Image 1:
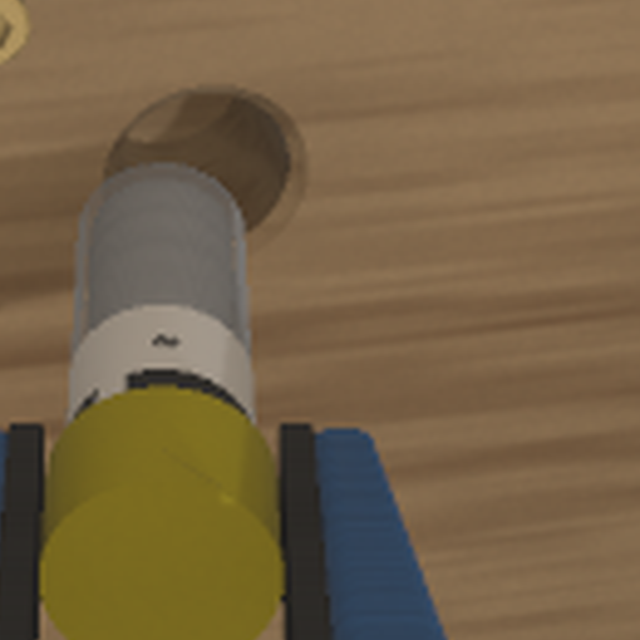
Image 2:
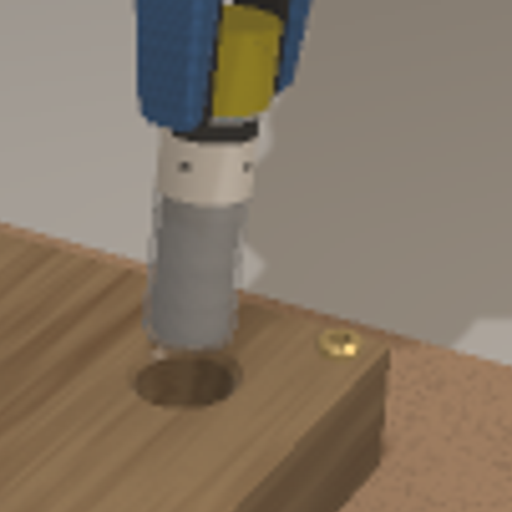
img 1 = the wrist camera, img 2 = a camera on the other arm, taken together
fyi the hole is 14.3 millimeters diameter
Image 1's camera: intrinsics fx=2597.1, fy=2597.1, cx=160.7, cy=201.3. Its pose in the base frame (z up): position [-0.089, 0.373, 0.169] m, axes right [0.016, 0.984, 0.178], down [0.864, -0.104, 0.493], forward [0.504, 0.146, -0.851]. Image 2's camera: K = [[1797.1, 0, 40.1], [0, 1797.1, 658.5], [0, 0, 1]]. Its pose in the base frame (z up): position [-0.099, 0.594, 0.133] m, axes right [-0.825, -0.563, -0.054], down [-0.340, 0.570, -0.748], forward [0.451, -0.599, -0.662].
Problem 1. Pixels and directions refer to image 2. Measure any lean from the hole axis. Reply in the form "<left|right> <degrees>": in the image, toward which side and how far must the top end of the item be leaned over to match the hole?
left 6
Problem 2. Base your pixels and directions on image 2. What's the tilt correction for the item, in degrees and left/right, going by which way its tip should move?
6° right
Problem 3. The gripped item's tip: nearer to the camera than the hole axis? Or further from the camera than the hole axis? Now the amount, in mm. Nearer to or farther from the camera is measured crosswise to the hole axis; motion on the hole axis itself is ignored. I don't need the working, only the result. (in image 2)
further, 4.7 mm
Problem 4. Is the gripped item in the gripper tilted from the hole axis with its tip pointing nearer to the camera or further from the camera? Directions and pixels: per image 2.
nearer
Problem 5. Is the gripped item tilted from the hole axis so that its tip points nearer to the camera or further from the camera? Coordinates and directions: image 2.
nearer
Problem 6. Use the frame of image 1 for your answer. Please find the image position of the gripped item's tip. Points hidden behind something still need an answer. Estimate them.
(161, 229)
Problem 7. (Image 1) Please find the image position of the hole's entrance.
(205, 179)
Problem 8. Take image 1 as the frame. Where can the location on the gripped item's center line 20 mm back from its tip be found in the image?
(161, 370)
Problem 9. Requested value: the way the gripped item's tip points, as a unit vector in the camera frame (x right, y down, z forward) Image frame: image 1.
[0.00, -0.50, 0.87]
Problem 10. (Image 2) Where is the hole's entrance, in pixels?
(184, 375)
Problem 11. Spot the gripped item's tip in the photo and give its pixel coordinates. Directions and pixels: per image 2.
(187, 336)
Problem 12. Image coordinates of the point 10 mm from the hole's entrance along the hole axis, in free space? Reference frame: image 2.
(184, 314)
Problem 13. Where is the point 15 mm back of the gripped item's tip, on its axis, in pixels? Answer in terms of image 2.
(198, 235)
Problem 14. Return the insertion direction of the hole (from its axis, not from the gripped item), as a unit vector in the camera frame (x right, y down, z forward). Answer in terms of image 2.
[0.05, 0.75, 0.66]
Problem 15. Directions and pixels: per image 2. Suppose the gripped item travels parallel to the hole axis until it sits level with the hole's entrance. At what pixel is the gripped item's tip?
(187, 357)
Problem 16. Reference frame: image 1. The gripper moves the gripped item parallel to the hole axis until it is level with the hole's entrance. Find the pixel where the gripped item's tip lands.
(153, 207)
